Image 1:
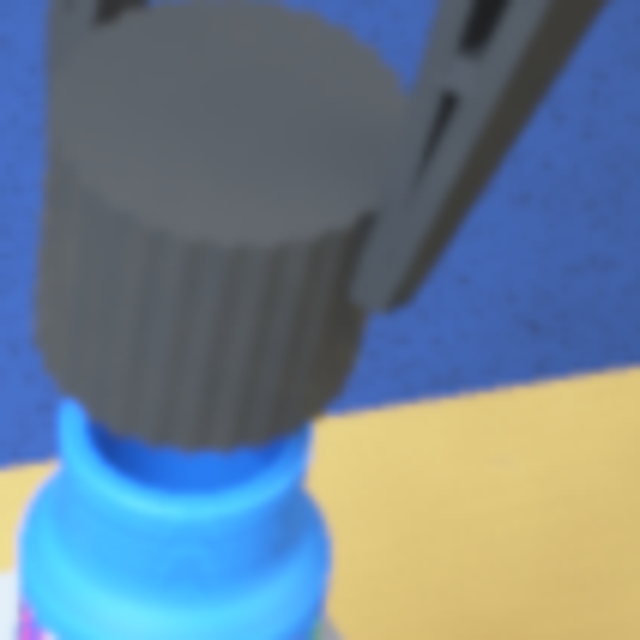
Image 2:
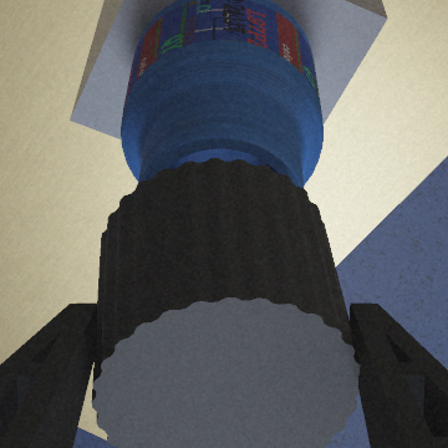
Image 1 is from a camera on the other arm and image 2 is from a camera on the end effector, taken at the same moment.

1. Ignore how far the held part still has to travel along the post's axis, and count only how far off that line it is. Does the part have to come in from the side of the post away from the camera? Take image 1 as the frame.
Yes
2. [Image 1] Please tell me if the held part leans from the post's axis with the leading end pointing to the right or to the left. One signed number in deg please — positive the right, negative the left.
-3
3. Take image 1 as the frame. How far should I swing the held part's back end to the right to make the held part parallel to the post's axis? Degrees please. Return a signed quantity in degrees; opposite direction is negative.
-3
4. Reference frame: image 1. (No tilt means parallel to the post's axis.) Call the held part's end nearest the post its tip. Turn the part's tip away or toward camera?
toward
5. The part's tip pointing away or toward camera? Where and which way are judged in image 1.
away
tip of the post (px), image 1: [187, 420]
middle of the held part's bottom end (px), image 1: [195, 330]
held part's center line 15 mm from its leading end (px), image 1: [214, 222]
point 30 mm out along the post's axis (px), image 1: [209, 198]
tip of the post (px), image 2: [220, 206]
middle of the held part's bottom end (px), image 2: [214, 249]
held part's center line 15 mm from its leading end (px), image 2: [221, 320]
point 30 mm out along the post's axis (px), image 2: [217, 339]
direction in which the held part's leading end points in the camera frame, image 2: [-0.09, -0.52, 0.85]
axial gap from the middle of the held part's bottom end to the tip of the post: 12.0 mm
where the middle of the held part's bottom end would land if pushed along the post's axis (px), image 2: [215, 202]
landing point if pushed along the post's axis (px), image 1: [186, 413]
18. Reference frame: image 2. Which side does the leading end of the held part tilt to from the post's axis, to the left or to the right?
left
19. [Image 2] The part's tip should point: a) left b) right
b
